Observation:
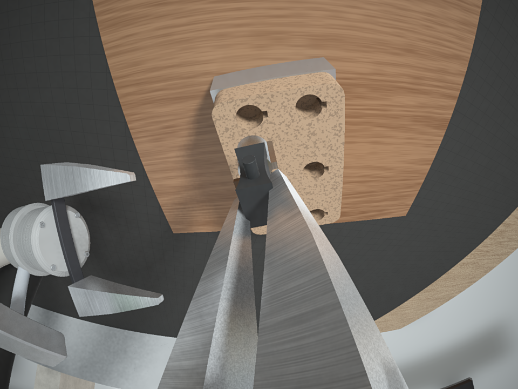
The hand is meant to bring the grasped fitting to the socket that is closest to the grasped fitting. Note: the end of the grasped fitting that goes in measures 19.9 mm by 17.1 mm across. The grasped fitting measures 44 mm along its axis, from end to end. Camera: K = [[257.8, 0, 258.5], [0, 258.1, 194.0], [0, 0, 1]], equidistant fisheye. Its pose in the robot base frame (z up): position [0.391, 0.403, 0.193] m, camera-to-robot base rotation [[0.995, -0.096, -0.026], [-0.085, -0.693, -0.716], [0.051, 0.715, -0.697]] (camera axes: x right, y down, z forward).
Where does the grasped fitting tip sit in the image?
(252, 147)
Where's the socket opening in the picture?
(249, 117)
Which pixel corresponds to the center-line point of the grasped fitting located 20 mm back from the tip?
(255, 170)
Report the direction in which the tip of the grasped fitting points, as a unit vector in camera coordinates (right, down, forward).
[-0.09, -0.71, 0.70]
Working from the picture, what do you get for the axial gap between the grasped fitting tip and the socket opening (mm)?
25.8
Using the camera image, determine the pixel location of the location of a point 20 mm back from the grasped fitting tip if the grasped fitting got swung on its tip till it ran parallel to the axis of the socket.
(253, 171)
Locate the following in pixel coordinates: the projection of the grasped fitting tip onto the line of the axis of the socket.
(250, 139)
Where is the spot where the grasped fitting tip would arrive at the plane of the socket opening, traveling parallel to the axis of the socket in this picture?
(251, 124)
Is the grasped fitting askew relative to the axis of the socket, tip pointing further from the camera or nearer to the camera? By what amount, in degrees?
0.4° further
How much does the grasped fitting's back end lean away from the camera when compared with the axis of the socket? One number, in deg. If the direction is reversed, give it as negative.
-0.4
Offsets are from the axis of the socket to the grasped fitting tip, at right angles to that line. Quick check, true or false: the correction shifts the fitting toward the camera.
True
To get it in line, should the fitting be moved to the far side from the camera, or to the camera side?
To the camera side, 5.2 mm.
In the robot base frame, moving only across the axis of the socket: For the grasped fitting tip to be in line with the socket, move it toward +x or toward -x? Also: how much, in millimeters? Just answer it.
0.5 mm -x
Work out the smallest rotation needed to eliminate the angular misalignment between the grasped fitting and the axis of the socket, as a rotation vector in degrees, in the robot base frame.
[0, -2, 0]
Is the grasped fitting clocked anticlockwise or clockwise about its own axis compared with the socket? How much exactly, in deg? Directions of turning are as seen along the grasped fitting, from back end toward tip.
0.3° anticlockwise
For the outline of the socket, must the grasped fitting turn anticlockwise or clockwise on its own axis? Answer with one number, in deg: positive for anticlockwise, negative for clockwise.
-0.3
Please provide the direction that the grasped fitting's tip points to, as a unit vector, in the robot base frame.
[-0.04, 0.00, -1.00]
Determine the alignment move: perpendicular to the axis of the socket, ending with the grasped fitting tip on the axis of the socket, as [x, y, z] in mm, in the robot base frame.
[-0.5, 5.3, 0.0]
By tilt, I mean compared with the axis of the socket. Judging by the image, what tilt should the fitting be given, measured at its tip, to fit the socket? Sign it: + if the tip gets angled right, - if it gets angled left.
2.1°
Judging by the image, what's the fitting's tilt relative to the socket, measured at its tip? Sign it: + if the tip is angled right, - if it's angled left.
-2.1°
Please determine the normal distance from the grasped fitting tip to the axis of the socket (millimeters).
5.3
